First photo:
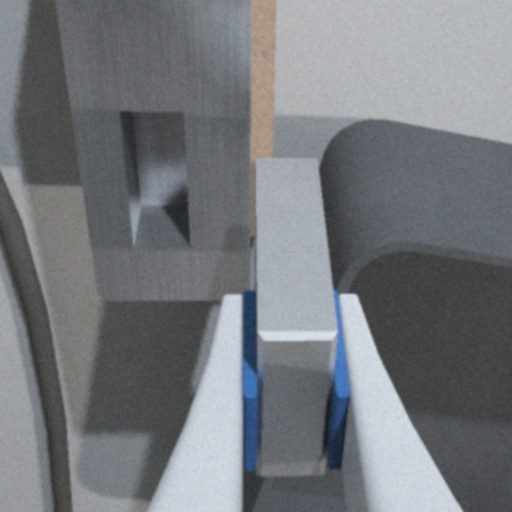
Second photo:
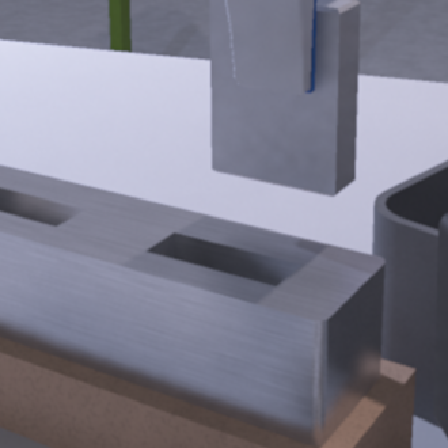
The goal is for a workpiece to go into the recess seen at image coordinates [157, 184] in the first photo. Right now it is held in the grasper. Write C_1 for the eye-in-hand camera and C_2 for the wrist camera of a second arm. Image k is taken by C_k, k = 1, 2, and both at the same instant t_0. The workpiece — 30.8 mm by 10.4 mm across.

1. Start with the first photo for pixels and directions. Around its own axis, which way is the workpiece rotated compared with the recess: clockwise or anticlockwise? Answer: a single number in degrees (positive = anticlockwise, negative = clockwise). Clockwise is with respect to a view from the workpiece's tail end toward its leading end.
0

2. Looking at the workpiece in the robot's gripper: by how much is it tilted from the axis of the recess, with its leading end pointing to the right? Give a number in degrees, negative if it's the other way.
0

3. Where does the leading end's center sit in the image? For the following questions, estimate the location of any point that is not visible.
[283, 226]

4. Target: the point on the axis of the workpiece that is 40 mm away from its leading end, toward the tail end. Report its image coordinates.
[293, 403]

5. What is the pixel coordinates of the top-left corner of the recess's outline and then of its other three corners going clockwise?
[119, 111], [183, 111], [190, 248], [133, 248]

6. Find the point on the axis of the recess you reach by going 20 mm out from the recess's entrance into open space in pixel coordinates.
[146, 253]

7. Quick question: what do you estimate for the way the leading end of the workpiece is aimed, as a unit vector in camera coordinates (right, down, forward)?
[-0.03, -0.59, 0.81]

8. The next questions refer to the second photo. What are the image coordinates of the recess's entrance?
[222, 257]

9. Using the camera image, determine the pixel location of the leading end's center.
[282, 177]

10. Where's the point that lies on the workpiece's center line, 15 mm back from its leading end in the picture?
[282, 114]

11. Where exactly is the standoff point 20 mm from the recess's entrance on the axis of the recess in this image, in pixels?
[221, 170]

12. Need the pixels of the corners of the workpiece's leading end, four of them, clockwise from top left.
[216, 171], [235, 159], [350, 183], [333, 197]

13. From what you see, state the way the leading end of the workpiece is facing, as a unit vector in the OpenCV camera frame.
[0.02, 0.95, 0.30]

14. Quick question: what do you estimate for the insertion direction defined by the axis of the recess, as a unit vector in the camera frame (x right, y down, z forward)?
[0.02, 0.95, 0.30]

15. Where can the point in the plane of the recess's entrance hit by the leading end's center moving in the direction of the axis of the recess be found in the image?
[281, 220]

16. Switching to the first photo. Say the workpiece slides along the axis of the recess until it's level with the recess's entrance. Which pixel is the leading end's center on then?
[281, 192]
